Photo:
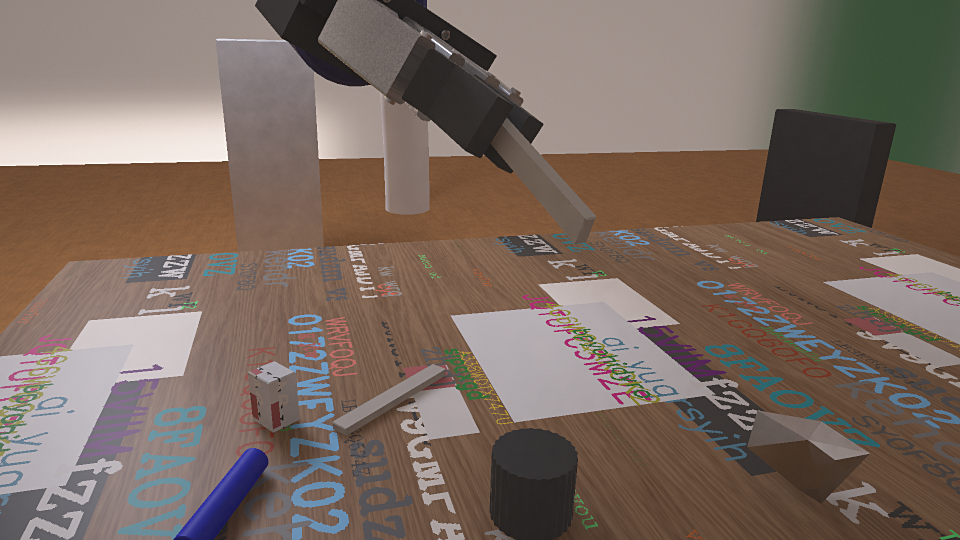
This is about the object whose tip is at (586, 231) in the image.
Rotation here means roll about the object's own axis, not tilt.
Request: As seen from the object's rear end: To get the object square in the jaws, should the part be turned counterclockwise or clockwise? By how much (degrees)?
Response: Counterclockwise, 28 degrees
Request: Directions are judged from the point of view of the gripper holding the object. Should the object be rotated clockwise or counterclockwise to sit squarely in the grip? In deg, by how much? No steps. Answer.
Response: Counterclockwise, 28 degrees
